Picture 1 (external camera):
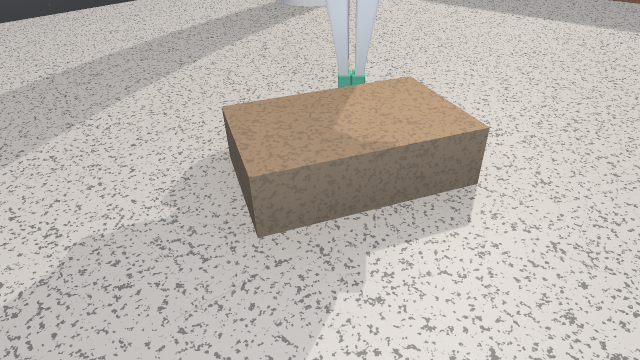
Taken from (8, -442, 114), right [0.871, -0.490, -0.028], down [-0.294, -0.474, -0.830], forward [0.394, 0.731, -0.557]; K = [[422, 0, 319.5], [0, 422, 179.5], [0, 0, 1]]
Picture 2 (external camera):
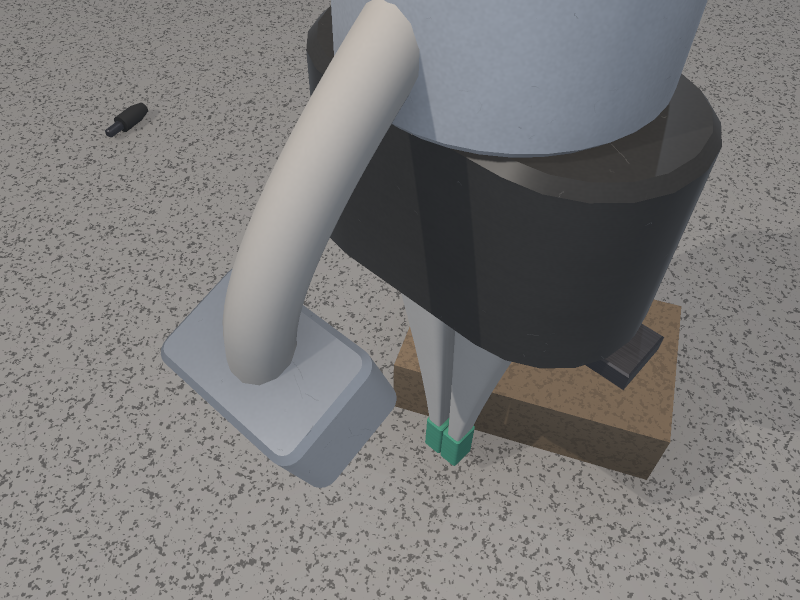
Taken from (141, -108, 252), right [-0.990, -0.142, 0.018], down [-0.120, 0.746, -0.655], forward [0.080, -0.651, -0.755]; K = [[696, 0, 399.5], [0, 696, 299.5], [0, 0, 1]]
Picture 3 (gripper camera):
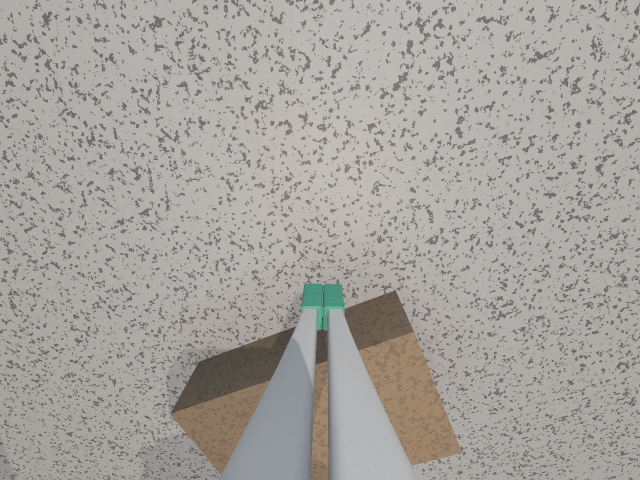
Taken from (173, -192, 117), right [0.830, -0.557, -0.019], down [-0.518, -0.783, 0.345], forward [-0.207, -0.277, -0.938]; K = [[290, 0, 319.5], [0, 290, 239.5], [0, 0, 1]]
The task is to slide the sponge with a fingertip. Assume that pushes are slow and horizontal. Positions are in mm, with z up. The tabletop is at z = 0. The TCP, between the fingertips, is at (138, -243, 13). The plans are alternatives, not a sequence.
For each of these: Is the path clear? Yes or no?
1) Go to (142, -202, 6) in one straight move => Yes
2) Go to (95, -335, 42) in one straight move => No
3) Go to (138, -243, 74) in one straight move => Yes
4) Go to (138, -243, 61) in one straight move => Yes
